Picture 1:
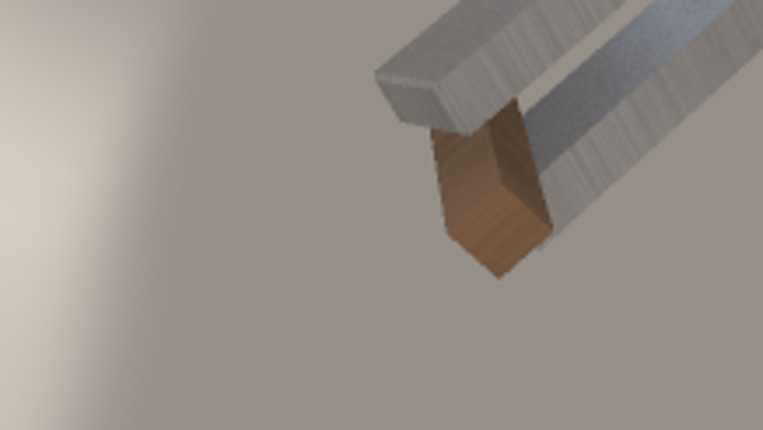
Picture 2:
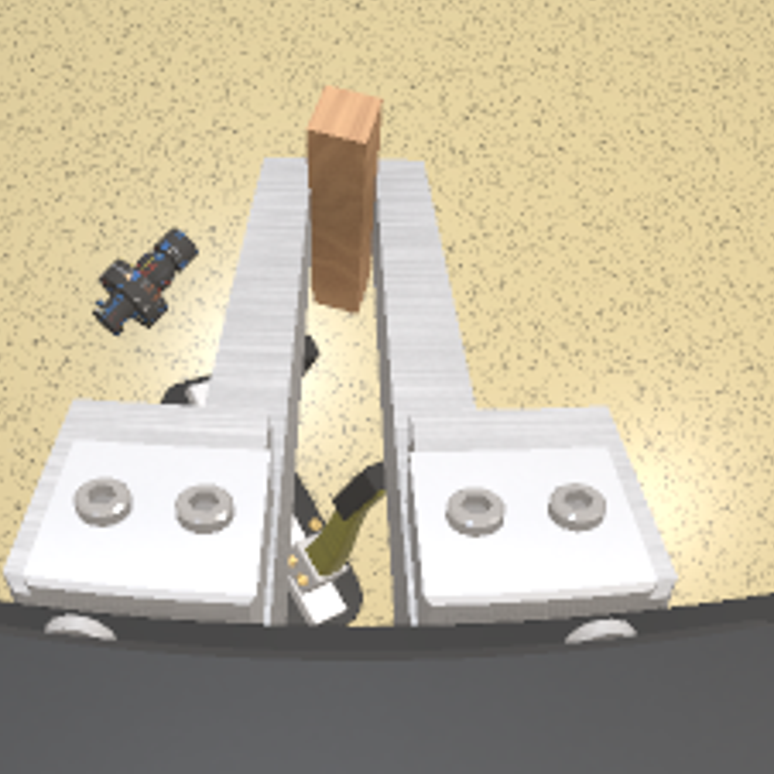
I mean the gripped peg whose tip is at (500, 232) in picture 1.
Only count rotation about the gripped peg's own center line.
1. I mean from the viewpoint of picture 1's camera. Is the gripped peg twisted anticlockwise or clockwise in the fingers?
Anticlockwise
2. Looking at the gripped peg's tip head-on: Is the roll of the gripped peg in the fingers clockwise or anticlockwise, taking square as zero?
Anticlockwise
